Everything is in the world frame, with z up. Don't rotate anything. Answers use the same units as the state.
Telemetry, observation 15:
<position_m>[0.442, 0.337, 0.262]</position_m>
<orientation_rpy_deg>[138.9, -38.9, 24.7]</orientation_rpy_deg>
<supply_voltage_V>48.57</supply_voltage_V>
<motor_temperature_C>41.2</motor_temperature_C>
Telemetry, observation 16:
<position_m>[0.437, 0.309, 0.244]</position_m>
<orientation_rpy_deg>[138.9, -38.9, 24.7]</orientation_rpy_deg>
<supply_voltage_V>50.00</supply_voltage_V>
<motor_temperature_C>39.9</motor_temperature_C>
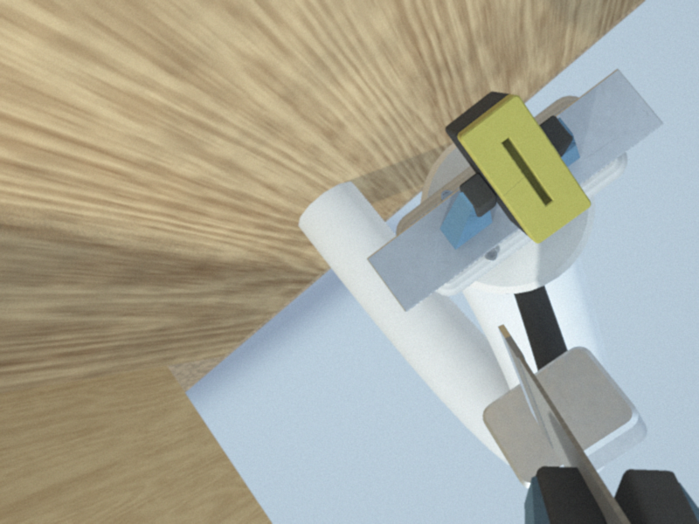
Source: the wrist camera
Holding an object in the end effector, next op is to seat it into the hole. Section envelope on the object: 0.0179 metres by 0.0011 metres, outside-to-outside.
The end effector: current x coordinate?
0.437
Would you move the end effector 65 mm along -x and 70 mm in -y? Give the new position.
[0.372, 0.239, 0.244]
